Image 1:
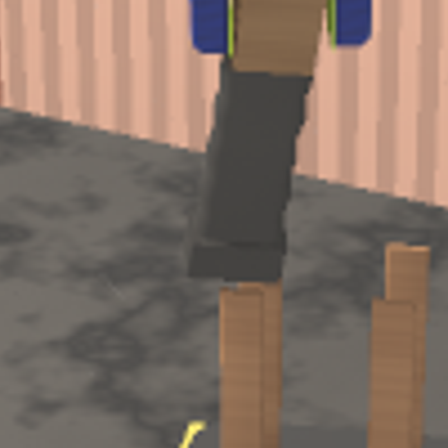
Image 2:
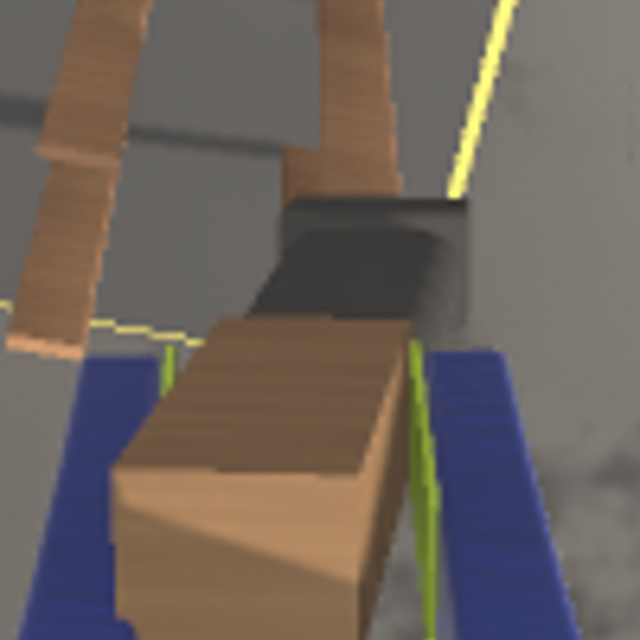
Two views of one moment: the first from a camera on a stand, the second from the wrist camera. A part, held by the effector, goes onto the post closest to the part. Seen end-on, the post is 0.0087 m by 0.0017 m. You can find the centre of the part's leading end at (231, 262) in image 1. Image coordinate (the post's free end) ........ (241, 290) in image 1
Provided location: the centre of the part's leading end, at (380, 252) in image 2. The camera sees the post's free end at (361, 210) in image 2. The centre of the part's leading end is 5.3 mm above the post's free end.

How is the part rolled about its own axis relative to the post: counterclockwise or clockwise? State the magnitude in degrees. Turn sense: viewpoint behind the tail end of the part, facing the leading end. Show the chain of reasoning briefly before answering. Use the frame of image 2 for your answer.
Across its leading end, its midline runs from (290, 250) to (471, 253)
Matched to the post, that would run from (292, 230) to (469, 274)
So it's rolled about 14° counterclockwise
Answer: 14 degrees counterclockwise

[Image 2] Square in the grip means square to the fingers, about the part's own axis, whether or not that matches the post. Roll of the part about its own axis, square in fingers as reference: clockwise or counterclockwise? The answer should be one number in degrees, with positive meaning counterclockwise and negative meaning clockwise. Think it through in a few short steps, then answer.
Across its leading end, its midline runs from (290, 250) to (471, 253)
Square in the fingers, that would run from (290, 250) to (471, 253)
So it's rolled about 0°
Answer: 0

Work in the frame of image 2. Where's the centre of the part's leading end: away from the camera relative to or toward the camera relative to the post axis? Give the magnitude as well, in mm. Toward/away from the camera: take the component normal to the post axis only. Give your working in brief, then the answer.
Image 2: leading end at (380, 252), post at (361, 210)
Image 1: leading end at (231, 262), post at (241, 290)
Let g be the gap along the axis, d the offset away from image 2's camera, and s the offset to the right in image 2
s ≈ 1.8 mm
In image 2 it looks 4.5 mm out along the axis: 0.45 g + 0.9 d - 0.01 s = 4.5
In image 1 it looks 5.7 mm out along the axis: 0.88 g + 0.47 d - 0.05 s = 5.7
Solving: g = 5.3 mm, d = 2.4 mm
Answer: 2.4 mm away

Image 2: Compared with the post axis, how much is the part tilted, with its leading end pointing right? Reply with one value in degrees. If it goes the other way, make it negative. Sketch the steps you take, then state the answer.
Leading end at (380, 252)
50 mm back along its center line: (320, 382)
If it were straight, that would be at (399, 533)
The difference has a component of 68.7 px left
At about 12.32 px/mm, that's 68.7 / 12.32 = 5.6 mm
Its tail end leans asin(5.6 / 50) = 6° that way, so its leading end points right
Answer: 6

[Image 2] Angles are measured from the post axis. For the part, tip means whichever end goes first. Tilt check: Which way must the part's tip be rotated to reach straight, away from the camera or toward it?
The tip must be rotated 16° toward the camera.
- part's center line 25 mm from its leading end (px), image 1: (249, 166)
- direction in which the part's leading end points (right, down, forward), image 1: [-0.10, 0.66, 0.75]
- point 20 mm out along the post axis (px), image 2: (365, 301)
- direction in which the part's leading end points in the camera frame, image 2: [0.15, -0.21, 0.97]
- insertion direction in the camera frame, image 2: [0.02, -0.46, 0.89]
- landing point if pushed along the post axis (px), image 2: (379, 229)
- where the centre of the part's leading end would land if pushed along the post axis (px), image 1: (231, 285)

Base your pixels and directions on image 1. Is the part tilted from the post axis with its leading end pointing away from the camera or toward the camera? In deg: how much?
15 degrees away

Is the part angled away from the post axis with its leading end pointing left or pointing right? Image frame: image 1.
left
